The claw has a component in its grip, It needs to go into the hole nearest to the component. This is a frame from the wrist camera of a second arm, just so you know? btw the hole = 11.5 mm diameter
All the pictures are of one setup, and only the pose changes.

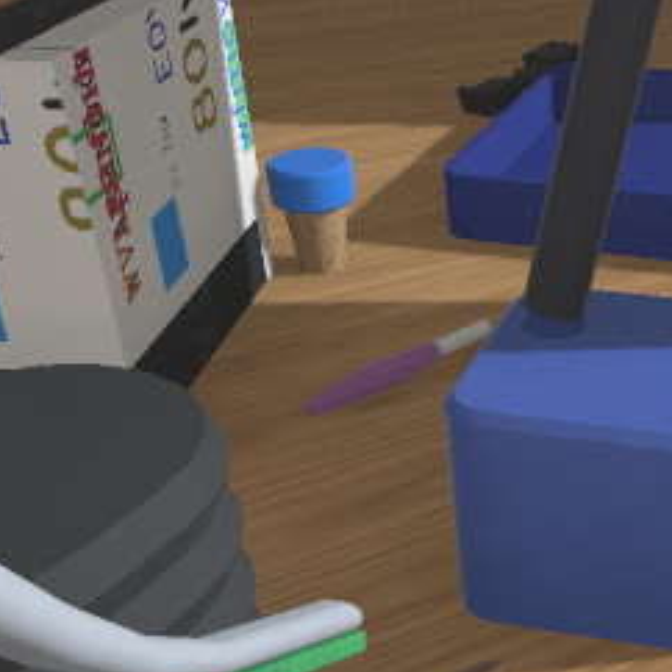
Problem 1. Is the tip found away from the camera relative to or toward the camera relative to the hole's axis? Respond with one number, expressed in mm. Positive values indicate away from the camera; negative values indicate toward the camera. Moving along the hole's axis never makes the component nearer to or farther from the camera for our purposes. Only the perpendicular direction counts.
0

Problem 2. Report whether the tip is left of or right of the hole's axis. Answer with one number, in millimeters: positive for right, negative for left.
0

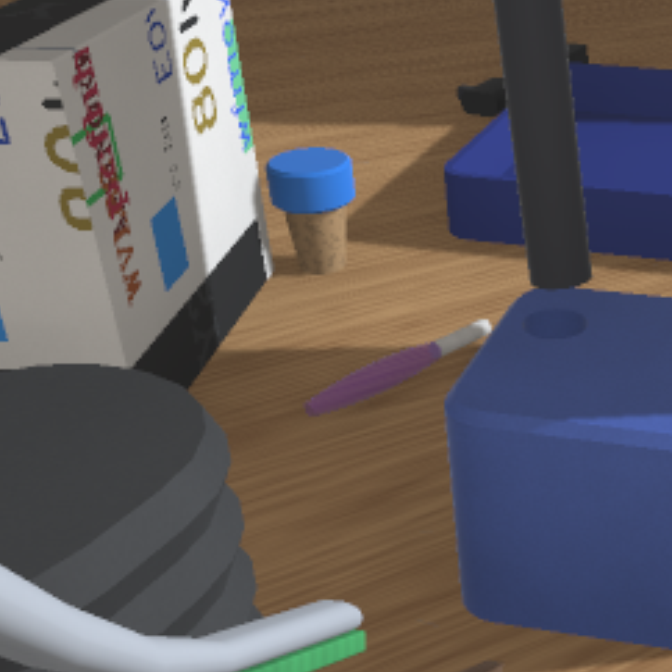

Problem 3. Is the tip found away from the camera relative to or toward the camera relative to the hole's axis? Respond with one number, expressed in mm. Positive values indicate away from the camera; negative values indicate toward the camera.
4

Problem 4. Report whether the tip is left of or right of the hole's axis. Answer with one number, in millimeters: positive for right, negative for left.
1

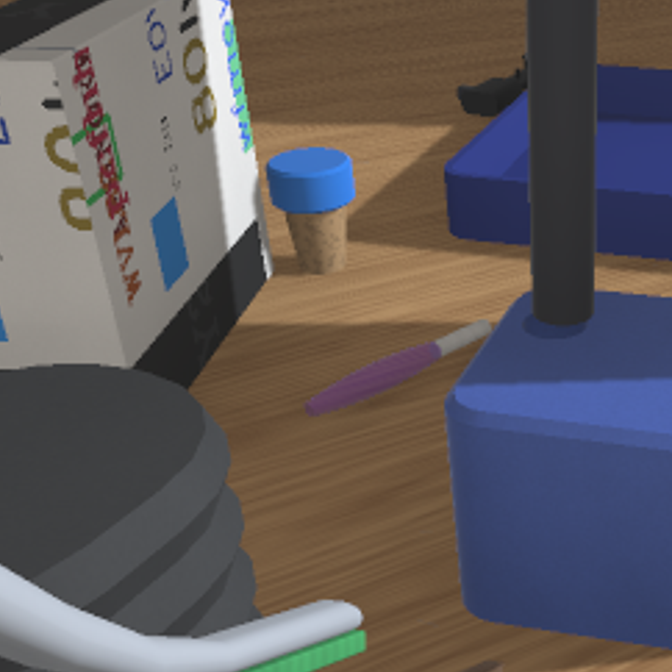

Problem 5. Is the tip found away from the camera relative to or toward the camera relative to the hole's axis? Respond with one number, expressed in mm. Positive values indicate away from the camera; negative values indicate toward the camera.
1

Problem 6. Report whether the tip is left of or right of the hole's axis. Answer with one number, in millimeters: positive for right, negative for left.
2

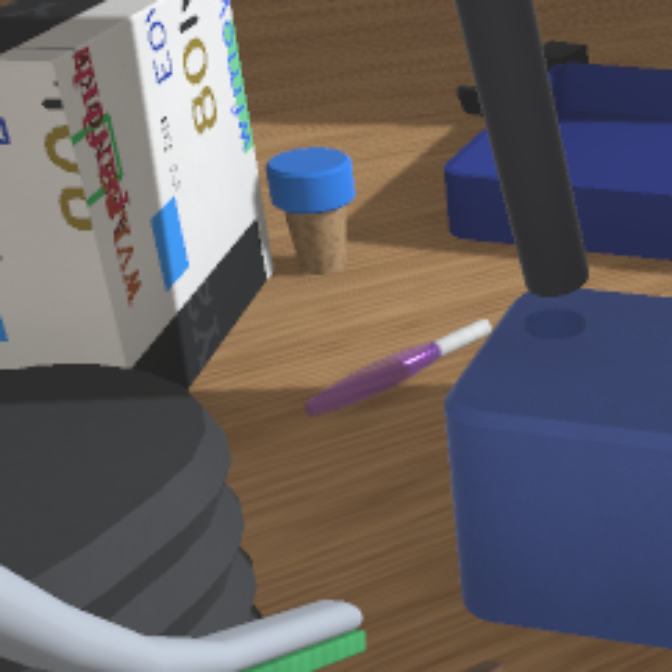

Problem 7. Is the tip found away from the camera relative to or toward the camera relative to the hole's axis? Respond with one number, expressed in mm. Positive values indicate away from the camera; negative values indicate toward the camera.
-4

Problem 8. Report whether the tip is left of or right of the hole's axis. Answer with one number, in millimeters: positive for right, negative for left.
1

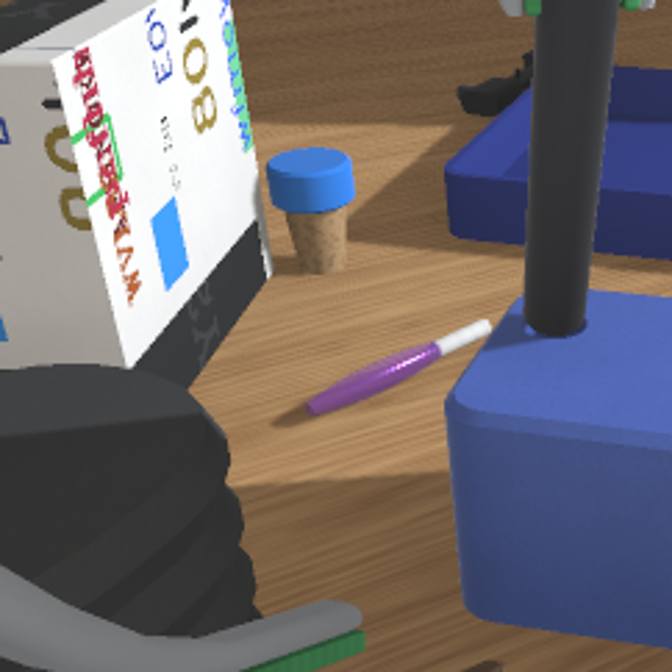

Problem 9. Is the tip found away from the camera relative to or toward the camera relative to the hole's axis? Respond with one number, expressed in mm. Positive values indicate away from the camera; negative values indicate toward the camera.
0

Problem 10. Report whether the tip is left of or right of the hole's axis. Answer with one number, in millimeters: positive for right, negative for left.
0

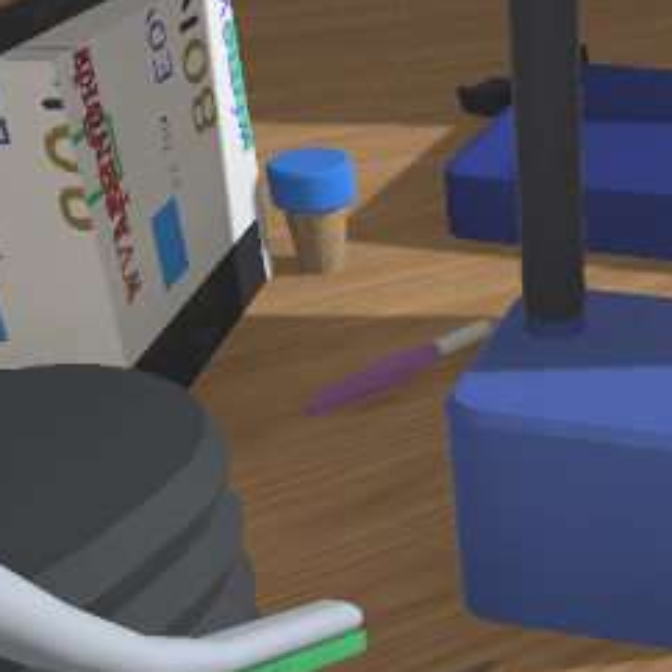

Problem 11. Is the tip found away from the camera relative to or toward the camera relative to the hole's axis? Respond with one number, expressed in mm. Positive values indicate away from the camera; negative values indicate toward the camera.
0

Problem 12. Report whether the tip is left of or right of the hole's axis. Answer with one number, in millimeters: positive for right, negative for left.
0

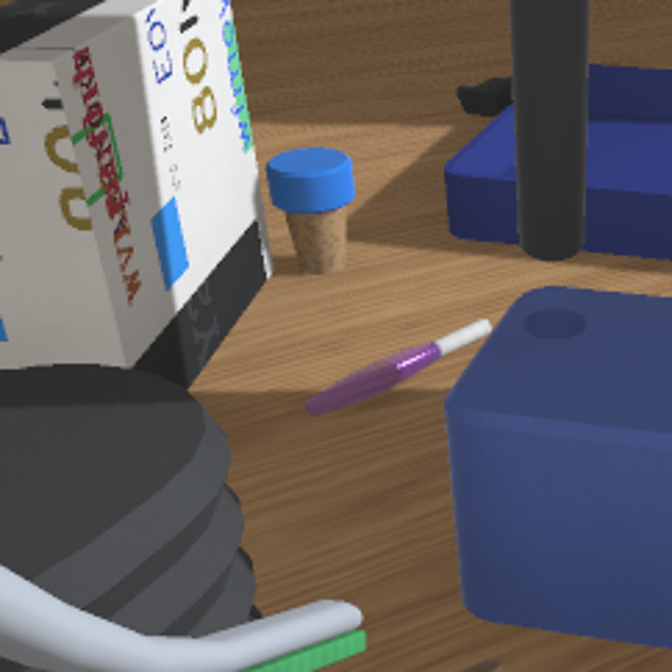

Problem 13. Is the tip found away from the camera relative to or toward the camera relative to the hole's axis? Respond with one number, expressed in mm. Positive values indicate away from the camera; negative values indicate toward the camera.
-2

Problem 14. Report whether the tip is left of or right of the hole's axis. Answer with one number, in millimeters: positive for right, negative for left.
0

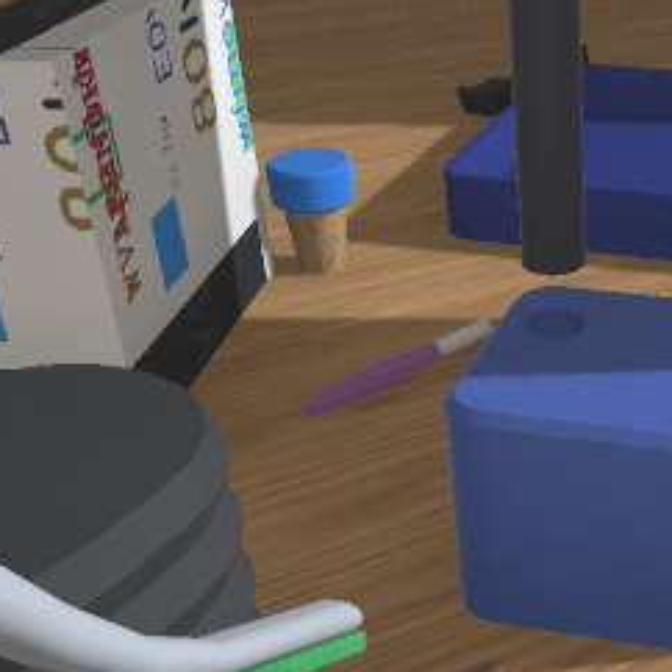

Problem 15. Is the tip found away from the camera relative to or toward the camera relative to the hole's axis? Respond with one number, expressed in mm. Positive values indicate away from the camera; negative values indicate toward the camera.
0

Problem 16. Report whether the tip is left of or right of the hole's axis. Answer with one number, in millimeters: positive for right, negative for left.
0
